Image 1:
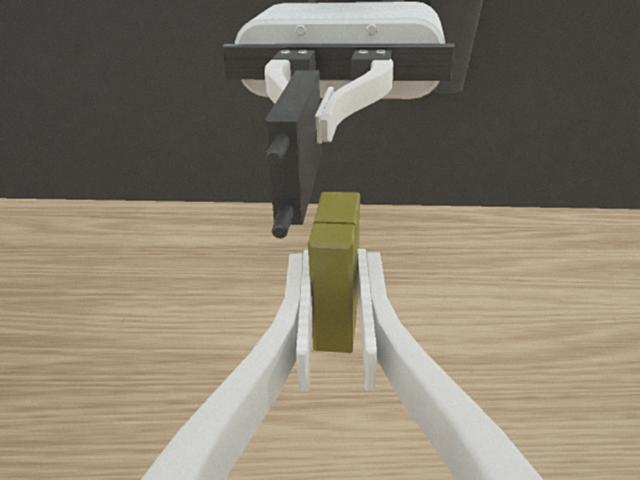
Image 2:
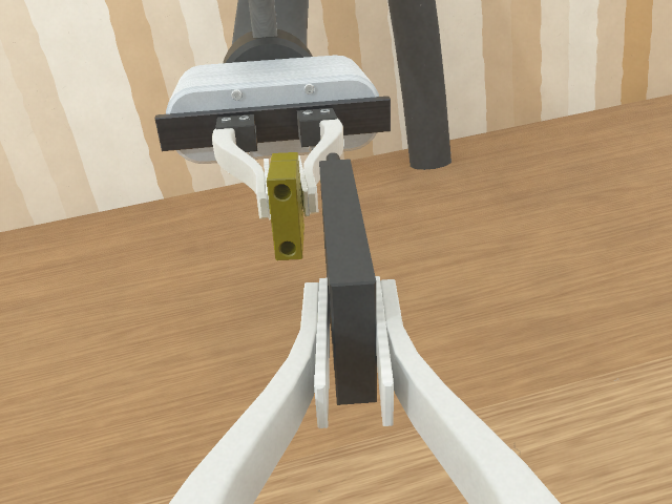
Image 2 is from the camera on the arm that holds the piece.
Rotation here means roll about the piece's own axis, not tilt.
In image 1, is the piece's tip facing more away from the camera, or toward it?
Toward
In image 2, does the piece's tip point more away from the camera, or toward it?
Away
